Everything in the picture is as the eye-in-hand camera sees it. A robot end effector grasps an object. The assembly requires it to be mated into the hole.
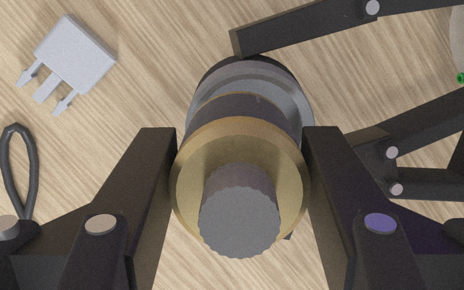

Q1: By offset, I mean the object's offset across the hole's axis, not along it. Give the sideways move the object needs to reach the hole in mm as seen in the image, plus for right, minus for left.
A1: +3 mm
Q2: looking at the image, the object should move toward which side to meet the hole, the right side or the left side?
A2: the right side
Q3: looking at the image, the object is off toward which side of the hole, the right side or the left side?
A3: the left side
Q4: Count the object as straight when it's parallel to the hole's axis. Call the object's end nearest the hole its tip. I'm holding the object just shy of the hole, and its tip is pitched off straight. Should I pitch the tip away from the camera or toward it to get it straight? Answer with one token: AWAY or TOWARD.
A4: TOWARD
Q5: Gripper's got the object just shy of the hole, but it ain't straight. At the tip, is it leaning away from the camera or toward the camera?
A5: Away
